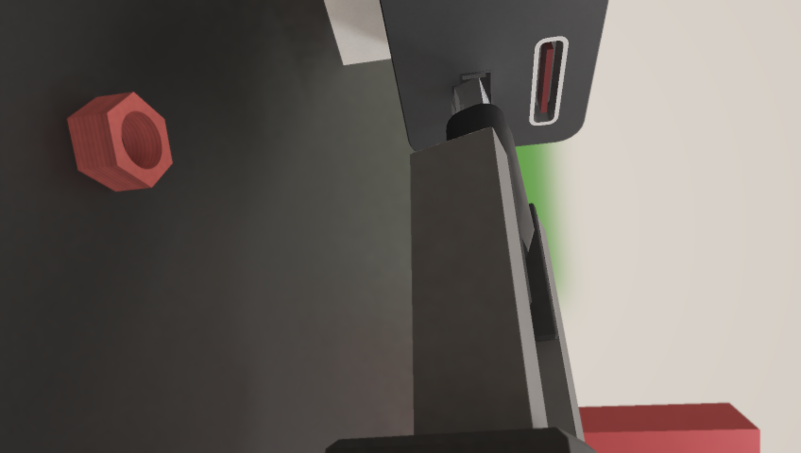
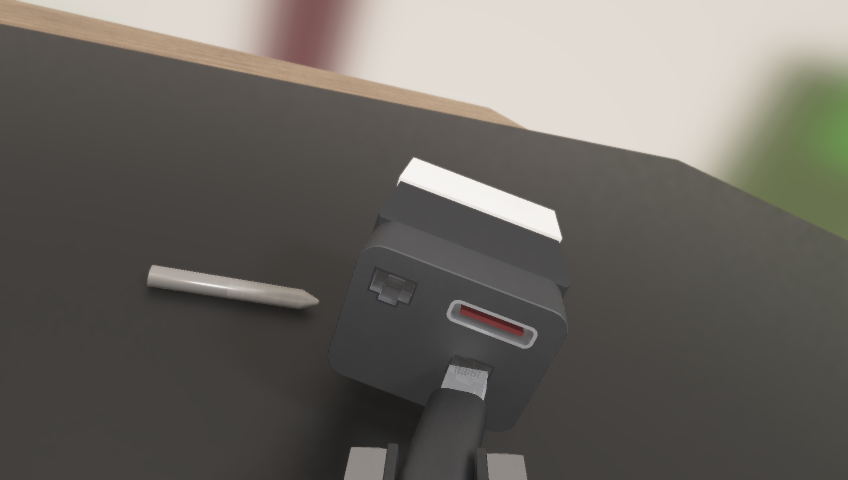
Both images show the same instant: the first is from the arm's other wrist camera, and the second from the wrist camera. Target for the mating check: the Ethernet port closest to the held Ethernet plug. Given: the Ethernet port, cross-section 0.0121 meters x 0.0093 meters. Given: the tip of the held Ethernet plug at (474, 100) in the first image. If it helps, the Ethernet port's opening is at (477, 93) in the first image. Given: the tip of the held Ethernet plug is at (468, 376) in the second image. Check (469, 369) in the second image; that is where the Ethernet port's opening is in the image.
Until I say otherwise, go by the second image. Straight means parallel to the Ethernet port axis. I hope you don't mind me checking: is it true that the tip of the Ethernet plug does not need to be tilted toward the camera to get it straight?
No

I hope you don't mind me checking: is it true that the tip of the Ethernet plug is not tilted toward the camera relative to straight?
Yes

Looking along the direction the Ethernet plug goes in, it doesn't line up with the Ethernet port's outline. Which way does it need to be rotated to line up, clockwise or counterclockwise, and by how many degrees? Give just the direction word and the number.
clockwise 18

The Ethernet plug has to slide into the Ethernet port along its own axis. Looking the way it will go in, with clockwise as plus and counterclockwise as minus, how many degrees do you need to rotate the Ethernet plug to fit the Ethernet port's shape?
+18°

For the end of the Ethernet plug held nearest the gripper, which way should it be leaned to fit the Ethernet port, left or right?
right

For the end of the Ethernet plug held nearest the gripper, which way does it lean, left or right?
left

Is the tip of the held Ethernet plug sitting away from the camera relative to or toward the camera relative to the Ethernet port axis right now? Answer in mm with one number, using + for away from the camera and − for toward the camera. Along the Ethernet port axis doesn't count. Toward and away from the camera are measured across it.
0.8

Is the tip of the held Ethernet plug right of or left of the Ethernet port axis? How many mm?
left, 0.2 mm
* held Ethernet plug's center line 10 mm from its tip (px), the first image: (477, 122)
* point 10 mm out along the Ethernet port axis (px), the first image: (480, 119)
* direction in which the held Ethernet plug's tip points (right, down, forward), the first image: [0.03, -0.72, 0.69]
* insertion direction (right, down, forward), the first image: [0.02, -0.80, 0.59]
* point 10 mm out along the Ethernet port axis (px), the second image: (467, 391)
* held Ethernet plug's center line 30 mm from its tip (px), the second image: (445, 449)
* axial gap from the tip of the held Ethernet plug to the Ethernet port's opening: 2.5 mm
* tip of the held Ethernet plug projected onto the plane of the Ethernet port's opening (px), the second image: (468, 371)
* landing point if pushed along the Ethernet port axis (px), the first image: (473, 94)

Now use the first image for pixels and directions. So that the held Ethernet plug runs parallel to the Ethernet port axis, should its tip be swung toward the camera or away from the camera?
toward

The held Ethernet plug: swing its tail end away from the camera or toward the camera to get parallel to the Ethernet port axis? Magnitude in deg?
away, 7 degrees
